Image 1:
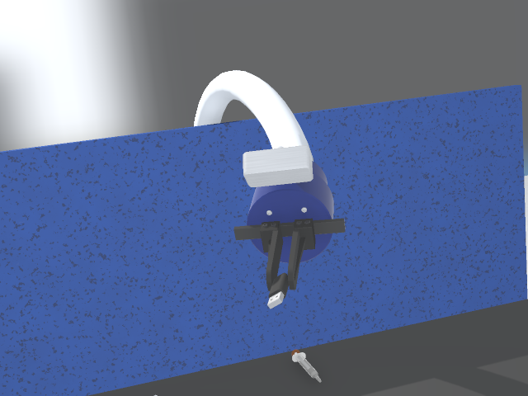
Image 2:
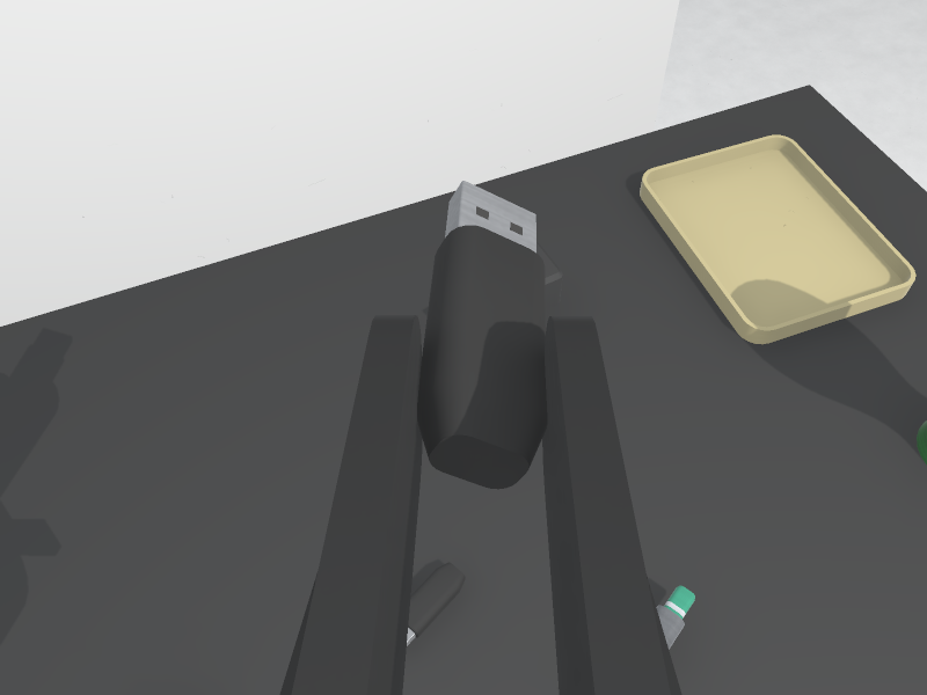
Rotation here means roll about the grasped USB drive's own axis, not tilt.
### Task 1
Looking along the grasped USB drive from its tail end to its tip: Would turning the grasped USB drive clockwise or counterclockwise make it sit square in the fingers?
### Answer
counterclockwise
